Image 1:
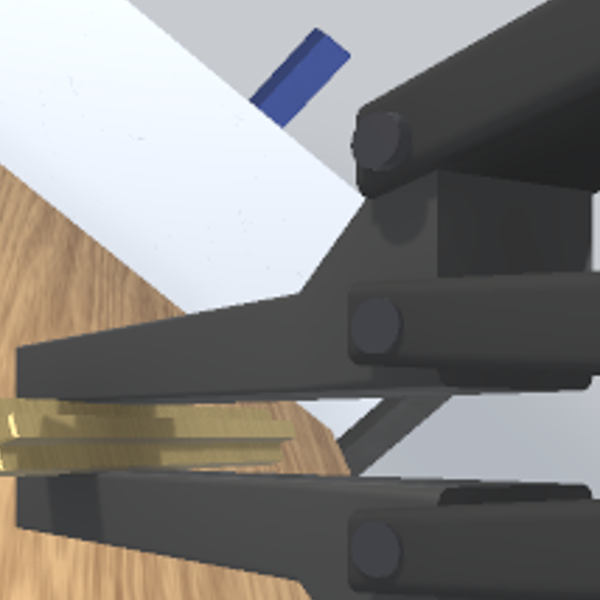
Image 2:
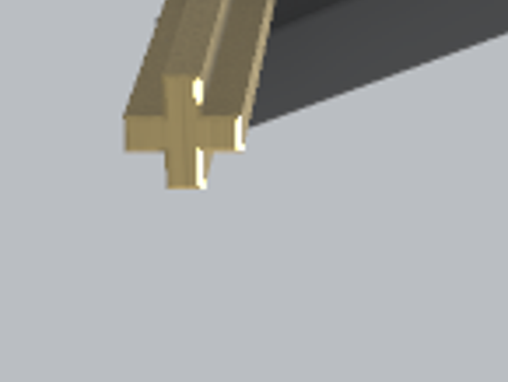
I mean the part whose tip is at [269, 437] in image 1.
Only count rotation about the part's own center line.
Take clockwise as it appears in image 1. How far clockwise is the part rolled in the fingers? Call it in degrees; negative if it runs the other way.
-18
